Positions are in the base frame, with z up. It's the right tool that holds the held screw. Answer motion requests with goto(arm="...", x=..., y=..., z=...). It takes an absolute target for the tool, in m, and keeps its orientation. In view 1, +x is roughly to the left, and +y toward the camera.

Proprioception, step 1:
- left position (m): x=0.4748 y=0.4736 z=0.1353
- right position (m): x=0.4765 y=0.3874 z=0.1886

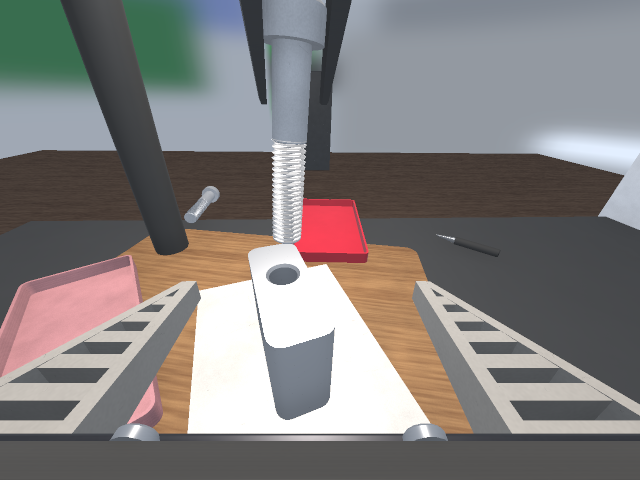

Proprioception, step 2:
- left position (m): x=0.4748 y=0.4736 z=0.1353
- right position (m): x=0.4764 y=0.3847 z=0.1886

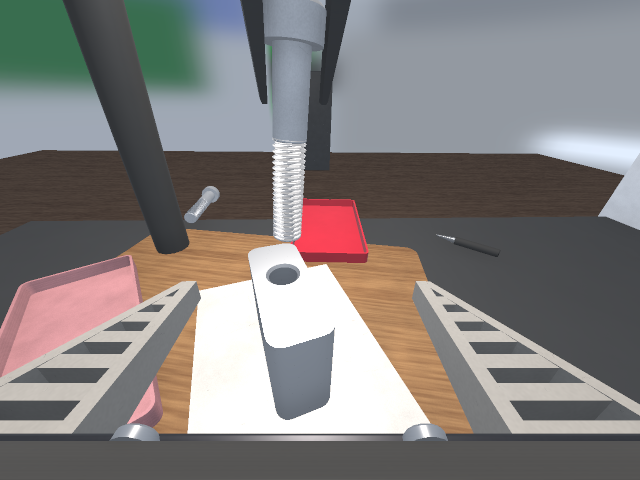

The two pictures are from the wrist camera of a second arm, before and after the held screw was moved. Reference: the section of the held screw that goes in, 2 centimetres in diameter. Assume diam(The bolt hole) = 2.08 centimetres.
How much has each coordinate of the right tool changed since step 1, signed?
x=-0.0001 y=-0.0027 z=0.0000
